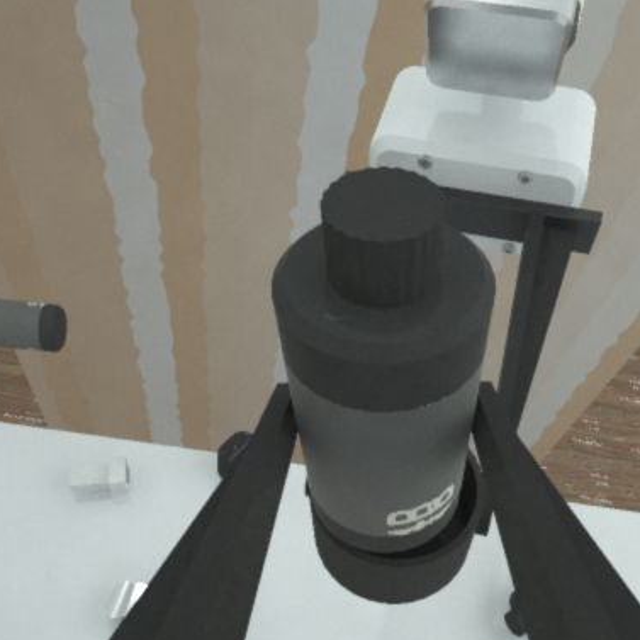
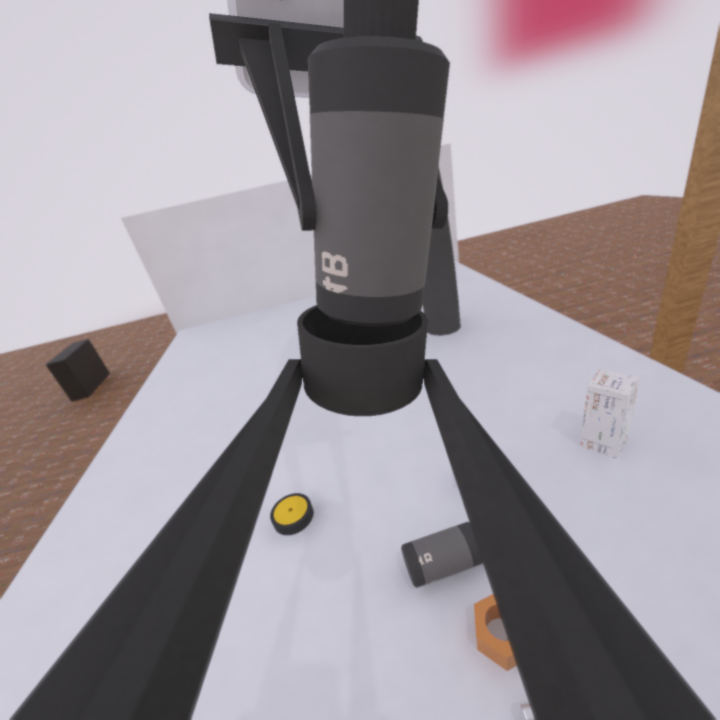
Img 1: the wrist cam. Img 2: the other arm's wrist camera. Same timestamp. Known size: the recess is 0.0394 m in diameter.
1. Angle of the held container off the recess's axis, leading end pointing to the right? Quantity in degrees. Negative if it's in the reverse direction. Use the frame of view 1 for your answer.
2
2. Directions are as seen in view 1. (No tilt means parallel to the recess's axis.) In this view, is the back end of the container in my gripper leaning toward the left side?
Yes
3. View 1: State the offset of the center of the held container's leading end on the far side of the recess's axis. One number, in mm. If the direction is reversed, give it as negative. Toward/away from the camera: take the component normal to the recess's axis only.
-2.8
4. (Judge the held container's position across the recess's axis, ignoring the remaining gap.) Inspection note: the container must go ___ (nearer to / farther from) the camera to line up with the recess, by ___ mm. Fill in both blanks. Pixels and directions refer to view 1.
Farther from, 2.8 mm
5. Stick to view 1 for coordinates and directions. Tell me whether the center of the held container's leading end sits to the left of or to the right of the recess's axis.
left
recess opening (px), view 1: (397, 483)
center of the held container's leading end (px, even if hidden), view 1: (385, 487)
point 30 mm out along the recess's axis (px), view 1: (403, 410)
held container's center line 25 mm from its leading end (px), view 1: (384, 426)
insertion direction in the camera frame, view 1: [-0.04, 0.59, 0.81]
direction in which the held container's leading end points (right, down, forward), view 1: [0.00, 0.60, 0.80]
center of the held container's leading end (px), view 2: (369, 307)
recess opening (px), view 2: (362, 318)
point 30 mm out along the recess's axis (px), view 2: (361, 222)
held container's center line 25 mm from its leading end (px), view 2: (372, 229)
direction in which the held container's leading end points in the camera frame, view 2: [-0.03, 0.87, 0.50]
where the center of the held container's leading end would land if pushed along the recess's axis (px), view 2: (369, 314)
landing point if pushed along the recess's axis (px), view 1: (384, 492)
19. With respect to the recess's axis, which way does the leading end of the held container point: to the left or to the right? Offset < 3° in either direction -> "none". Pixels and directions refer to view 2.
none
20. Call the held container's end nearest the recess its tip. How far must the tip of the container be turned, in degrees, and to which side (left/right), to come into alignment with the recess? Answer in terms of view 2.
2 degrees, right
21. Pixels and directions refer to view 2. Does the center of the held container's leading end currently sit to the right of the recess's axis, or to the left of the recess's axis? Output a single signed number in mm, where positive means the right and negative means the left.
2.3
